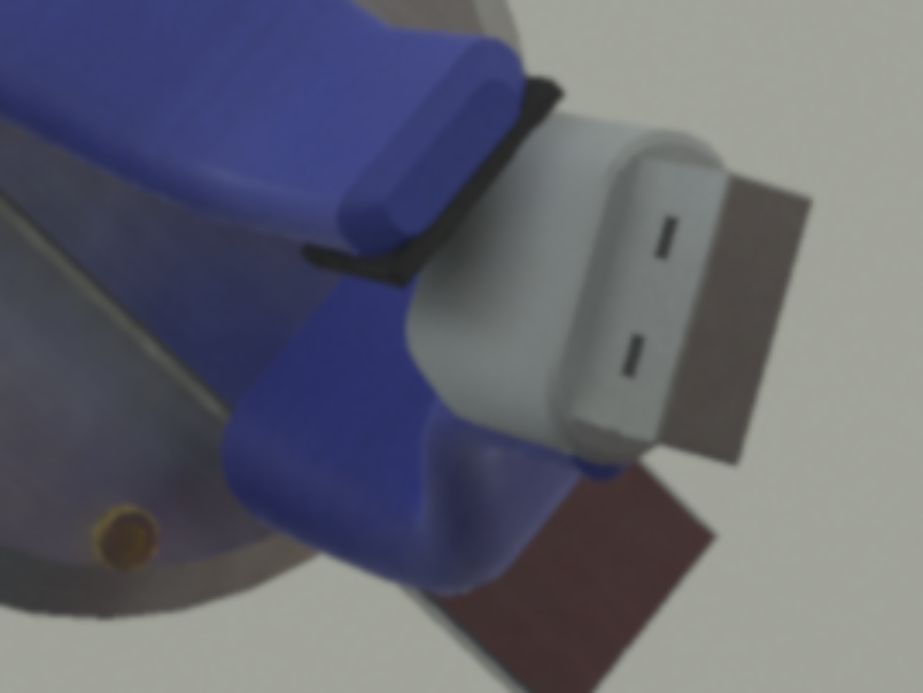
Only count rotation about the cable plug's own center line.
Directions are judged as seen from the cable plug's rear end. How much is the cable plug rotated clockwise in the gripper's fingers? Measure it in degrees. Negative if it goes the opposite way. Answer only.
26
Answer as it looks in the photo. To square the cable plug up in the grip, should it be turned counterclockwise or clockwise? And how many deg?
Clockwise, 26°
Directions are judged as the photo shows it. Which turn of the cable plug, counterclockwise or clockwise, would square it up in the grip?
Clockwise
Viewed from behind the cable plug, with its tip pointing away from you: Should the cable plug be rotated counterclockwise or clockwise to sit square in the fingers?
Counterclockwise
